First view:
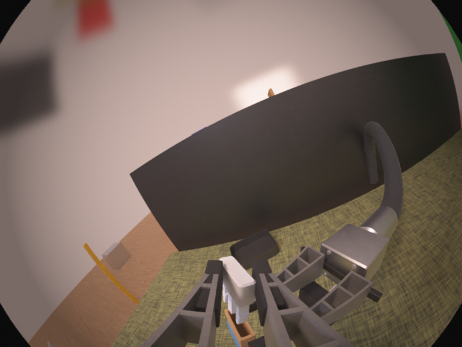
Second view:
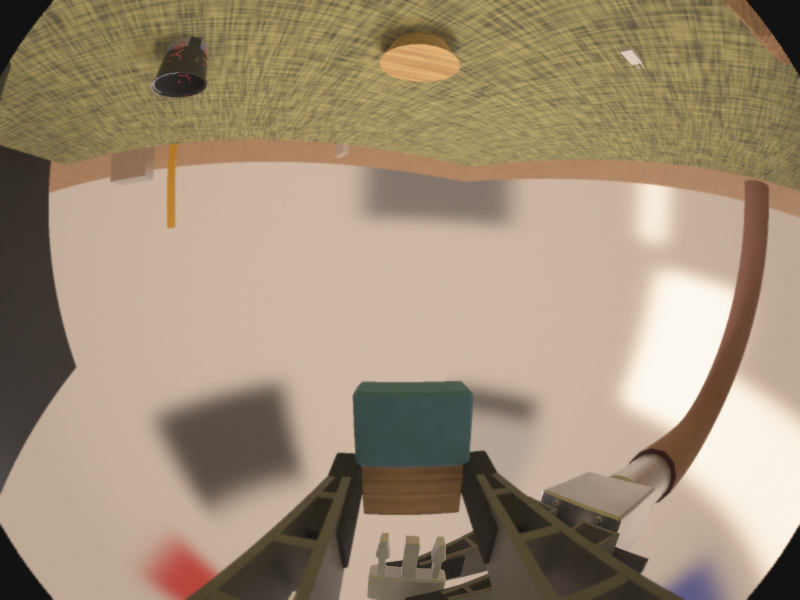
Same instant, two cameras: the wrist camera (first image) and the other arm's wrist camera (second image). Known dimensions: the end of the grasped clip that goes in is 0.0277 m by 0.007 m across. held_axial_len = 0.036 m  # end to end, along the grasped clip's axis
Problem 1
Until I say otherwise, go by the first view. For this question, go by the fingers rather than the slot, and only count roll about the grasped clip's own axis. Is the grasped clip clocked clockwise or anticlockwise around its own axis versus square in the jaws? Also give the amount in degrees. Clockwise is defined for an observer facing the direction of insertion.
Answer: anticlockwise, 22 deg
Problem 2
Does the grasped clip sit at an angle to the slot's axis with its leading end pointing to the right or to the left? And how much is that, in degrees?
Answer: left, 9 deg
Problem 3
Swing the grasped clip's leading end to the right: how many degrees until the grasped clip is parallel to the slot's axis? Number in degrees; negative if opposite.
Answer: +9
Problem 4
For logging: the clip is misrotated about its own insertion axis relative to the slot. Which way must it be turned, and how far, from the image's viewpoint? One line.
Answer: clockwise 3 degrees
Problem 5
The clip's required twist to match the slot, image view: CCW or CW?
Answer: CW
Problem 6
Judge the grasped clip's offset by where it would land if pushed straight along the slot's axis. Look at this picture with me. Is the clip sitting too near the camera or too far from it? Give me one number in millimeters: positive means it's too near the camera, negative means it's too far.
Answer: +1.3 mm
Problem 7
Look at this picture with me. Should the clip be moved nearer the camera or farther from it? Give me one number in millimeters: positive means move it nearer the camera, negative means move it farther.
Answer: -1.3 mm
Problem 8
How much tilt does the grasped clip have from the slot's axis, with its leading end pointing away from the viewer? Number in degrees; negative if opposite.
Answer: -7
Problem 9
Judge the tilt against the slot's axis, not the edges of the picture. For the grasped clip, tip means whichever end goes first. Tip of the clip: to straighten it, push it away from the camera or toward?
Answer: Away
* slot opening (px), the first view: (238, 322)
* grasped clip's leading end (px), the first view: (234, 310)
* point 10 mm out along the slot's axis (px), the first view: (237, 316)
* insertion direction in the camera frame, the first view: [0.13, 0.98, 0.16]
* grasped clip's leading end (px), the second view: (413, 539)
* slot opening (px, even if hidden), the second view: (411, 504)
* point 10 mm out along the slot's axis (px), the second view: (410, 523)
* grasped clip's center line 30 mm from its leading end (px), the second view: (405, 587)
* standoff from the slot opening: 20.6 mm
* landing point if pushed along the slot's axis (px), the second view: (414, 503)
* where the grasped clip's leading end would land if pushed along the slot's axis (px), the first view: (238, 323)
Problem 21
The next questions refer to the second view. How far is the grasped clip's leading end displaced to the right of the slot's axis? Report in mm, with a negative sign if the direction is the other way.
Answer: +1.1
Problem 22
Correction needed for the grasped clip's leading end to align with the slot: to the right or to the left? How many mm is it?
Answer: left, 1.1 mm
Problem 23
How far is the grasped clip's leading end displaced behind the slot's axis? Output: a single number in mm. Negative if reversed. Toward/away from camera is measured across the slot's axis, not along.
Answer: +1.1
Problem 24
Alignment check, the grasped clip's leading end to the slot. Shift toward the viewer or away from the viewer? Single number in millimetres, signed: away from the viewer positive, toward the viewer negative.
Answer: -1.1
